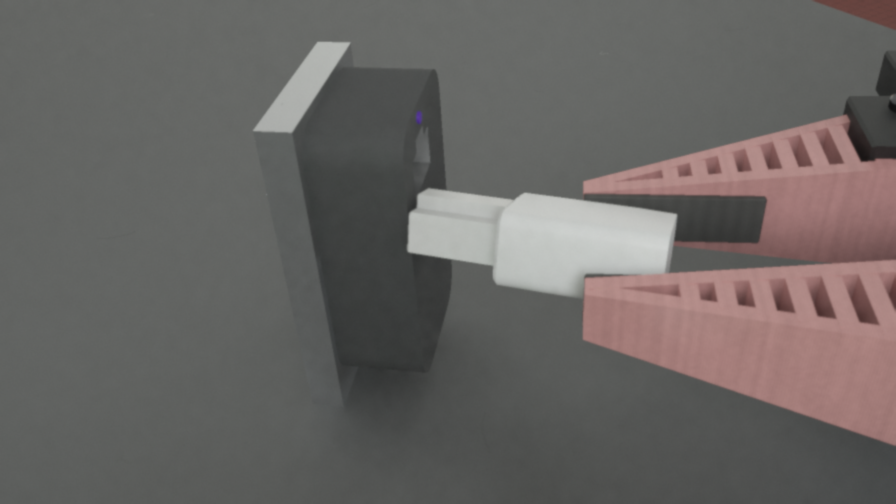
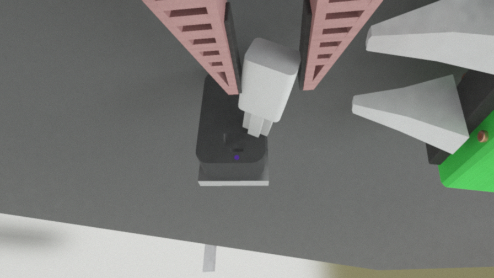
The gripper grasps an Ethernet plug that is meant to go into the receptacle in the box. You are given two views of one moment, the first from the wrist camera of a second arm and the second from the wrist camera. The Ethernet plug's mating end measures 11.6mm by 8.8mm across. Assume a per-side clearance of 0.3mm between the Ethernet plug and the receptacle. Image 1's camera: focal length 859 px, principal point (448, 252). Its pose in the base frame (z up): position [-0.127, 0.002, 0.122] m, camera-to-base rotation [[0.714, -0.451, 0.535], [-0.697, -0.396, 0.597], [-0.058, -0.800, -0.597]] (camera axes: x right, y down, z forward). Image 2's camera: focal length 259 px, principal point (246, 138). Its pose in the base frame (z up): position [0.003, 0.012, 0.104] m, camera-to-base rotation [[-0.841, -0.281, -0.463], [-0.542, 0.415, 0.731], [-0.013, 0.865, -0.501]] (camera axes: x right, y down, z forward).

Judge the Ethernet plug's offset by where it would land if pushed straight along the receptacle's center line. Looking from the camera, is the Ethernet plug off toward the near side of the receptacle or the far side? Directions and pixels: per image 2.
Far side

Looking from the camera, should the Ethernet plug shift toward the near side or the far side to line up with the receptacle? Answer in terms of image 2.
Near side

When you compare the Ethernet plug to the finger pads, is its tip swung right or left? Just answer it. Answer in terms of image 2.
left

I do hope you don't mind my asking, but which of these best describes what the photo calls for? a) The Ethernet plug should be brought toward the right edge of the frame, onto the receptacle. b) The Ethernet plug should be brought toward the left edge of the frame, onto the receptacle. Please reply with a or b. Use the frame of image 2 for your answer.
b

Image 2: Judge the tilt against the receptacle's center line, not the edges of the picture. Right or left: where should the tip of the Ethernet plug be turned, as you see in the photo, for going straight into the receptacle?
right

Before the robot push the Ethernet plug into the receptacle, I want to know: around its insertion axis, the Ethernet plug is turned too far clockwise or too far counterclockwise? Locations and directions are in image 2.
Too far clockwise

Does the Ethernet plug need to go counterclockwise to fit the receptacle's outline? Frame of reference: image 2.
Yes
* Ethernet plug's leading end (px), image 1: (420, 223)
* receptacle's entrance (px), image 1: (421, 162)
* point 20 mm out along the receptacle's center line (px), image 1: (540, 168)
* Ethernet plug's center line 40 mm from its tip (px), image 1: (666, 260)
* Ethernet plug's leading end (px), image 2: (257, 126)
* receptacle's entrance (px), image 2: (237, 139)
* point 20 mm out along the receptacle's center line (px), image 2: (233, 113)
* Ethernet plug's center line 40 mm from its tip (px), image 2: (274, 56)
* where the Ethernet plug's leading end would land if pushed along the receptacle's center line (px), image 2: (257, 127)
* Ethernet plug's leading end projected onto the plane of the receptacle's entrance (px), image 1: (414, 223)
